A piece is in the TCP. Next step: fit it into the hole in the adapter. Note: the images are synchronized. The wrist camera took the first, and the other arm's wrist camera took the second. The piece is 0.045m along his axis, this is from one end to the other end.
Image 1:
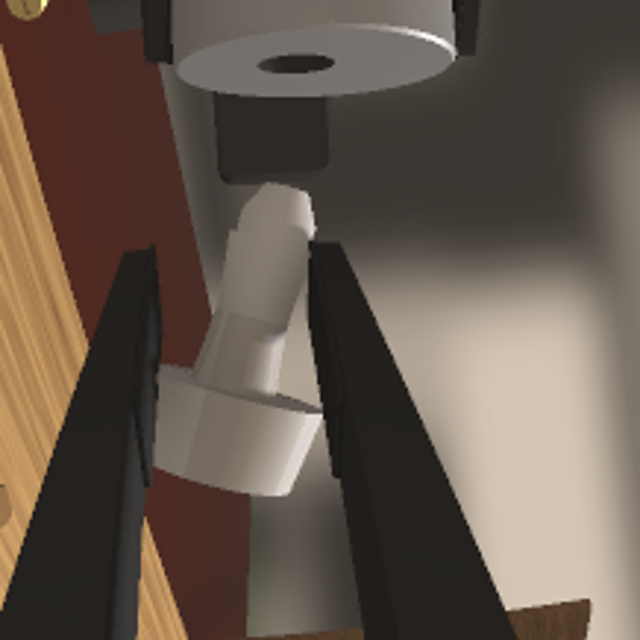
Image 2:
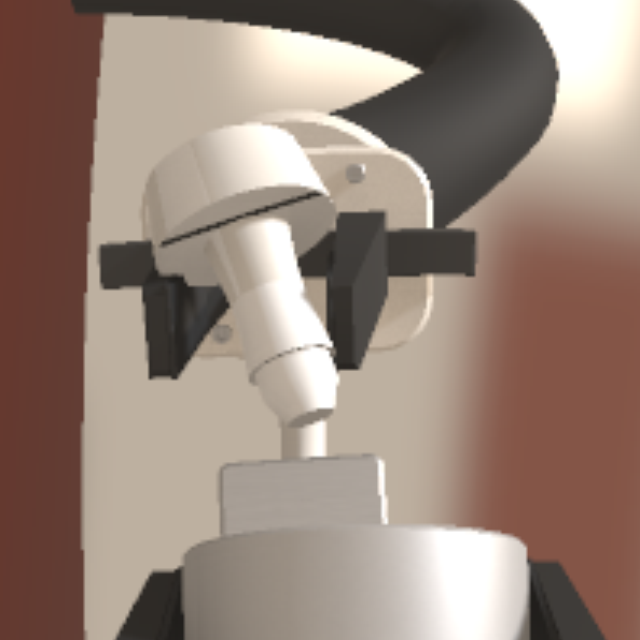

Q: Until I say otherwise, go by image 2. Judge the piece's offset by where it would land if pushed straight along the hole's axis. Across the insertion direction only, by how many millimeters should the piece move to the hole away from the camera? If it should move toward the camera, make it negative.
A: -4.6 mm
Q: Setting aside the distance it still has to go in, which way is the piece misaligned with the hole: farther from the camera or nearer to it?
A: Farther
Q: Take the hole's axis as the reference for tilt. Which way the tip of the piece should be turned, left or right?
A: It should be turned to the left.
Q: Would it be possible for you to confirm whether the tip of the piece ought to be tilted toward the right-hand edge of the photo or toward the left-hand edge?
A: It ought to be tilted toward the left-hand edge.
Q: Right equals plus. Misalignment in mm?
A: -2.5 mm
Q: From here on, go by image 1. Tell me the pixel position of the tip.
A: (286, 189)
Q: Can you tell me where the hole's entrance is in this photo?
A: (296, 64)
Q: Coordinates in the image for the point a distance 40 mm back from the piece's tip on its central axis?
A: (218, 439)
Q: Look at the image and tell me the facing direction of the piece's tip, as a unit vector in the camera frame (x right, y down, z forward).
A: [0.26, -0.96, -0.01]
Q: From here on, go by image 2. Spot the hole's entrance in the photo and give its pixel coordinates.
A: (331, 554)
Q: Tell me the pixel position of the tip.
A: (310, 418)
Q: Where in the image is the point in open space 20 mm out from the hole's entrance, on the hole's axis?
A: (328, 415)
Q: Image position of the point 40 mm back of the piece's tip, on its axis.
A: (231, 196)
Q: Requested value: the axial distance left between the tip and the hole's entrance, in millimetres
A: 21.0 mm
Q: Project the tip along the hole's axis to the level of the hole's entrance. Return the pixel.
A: (313, 559)
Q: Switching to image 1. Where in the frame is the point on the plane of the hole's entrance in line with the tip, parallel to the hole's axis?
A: (280, 57)
